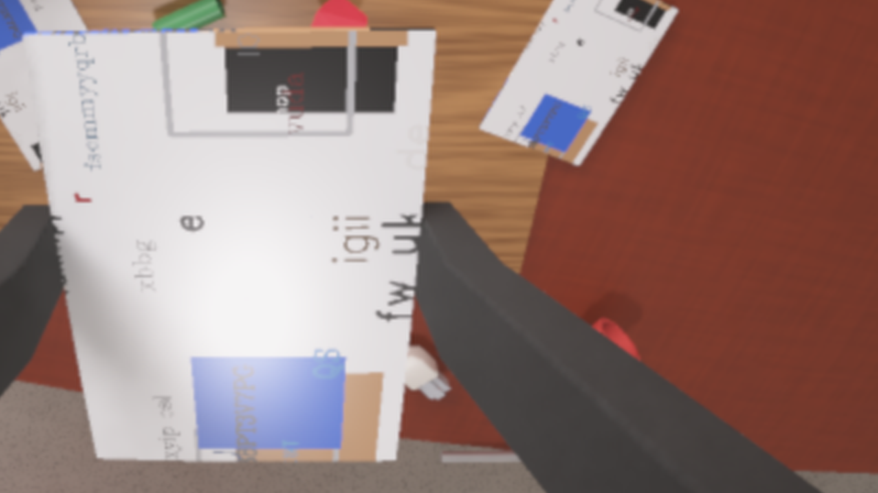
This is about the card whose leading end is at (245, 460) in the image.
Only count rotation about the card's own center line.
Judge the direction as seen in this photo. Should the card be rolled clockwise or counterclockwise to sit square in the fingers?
counterclockwise

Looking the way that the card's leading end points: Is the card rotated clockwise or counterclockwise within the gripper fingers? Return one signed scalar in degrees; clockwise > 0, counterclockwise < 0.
+2

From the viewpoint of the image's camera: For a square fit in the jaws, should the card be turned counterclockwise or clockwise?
counterclockwise
